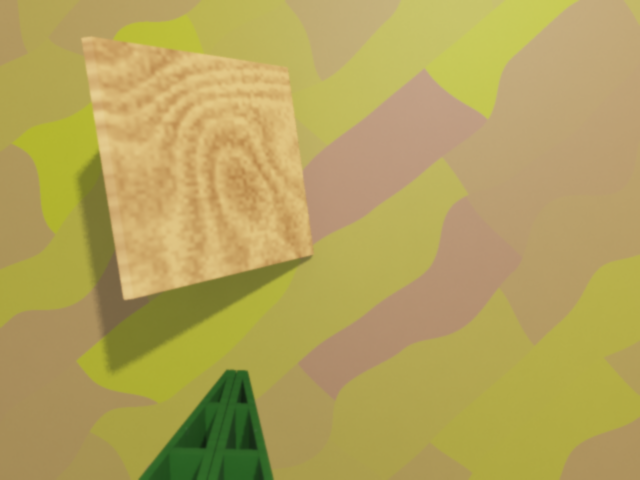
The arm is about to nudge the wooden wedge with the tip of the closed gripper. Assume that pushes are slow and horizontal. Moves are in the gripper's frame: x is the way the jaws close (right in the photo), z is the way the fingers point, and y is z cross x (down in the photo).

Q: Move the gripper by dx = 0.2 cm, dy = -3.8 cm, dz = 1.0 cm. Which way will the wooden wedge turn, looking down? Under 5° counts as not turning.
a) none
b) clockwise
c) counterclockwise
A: c

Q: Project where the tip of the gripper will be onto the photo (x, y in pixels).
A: [249, 250]

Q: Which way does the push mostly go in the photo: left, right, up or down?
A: up

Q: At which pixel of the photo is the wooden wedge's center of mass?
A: [202, 171]

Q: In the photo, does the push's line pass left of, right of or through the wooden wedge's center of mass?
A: Right of it

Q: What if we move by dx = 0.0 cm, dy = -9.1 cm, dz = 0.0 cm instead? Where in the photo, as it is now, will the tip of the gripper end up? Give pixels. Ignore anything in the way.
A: [233, 29]
